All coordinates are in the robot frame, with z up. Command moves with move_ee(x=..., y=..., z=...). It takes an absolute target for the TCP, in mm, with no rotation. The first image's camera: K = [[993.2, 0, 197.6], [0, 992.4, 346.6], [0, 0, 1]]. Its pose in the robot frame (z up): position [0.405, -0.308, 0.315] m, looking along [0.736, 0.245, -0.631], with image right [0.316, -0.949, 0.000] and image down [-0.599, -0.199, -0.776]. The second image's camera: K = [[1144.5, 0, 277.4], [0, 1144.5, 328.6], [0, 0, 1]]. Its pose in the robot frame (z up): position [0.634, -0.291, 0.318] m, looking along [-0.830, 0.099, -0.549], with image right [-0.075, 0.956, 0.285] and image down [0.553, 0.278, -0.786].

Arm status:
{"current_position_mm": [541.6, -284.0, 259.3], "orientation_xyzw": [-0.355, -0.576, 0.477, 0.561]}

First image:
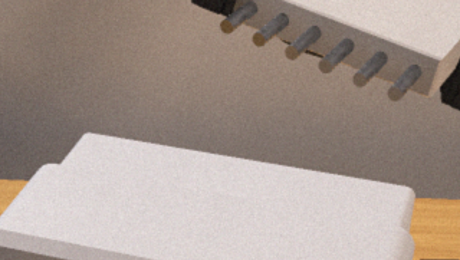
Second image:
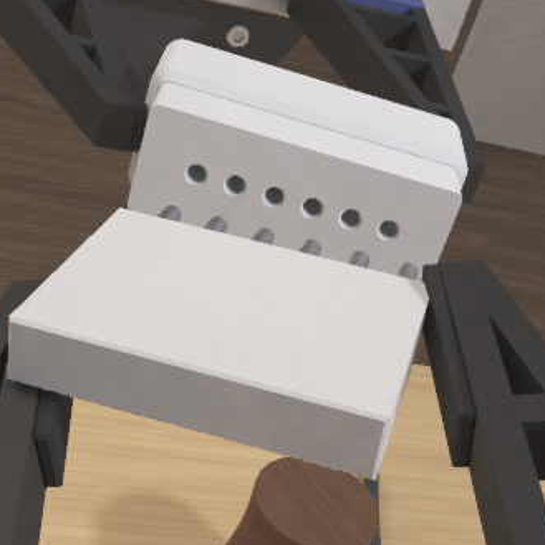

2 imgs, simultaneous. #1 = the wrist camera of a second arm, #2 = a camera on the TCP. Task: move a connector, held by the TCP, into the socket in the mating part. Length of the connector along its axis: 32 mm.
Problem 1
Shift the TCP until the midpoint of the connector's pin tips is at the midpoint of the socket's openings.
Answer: move_ee(x=515.4, y=-282.5, z=250.4)

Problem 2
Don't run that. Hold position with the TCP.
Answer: move_ee(x=541.6, y=-284.0, z=259.3)

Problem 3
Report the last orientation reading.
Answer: [-0.355, -0.576, 0.477, 0.561]
